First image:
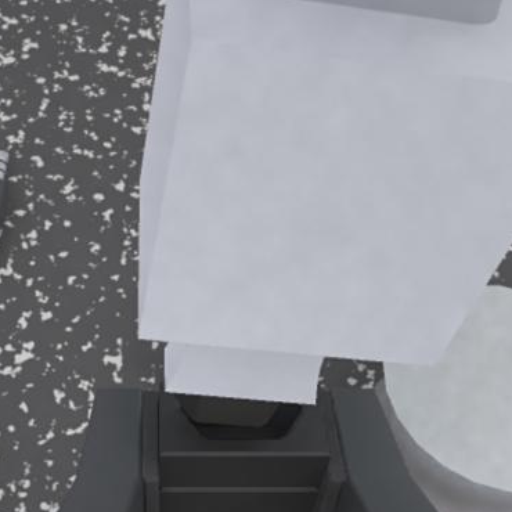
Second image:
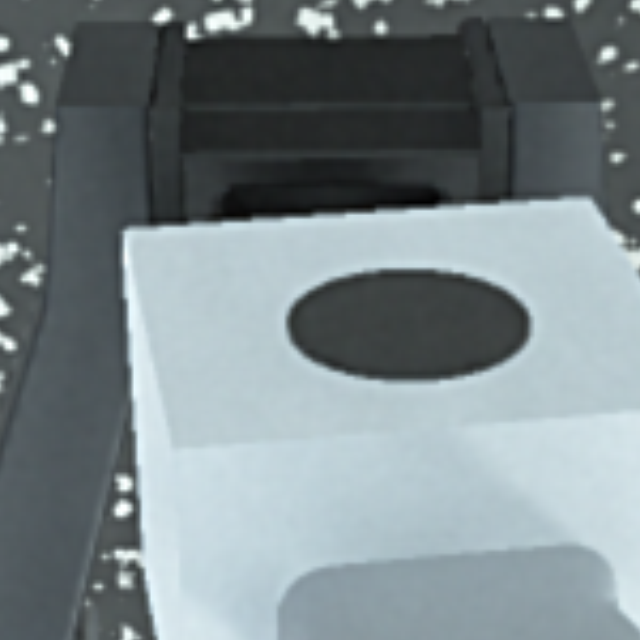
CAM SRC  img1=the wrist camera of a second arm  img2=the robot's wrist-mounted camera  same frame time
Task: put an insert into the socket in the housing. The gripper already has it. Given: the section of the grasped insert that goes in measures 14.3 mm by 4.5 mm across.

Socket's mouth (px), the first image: (242,416)
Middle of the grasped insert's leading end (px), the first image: (227,411)
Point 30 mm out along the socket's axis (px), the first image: (271,237)
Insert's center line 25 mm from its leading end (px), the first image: (278,263)
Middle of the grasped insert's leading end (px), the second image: (303,238)
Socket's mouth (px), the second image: (331,230)
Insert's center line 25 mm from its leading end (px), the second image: (361,394)
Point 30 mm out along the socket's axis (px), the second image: (342,436)
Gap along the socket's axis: 1.1 mm
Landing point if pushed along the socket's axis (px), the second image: (302,231)
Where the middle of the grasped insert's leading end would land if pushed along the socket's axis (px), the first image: (226,416)
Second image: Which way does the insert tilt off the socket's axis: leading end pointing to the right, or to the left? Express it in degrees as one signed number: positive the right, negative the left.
-8
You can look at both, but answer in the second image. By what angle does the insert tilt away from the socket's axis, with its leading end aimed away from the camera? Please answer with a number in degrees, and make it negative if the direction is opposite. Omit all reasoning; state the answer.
1
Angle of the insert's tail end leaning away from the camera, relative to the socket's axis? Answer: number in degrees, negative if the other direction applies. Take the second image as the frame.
-1
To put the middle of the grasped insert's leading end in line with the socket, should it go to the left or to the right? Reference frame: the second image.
Right
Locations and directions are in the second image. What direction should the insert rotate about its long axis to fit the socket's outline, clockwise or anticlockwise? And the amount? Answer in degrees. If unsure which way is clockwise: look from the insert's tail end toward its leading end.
0 degrees
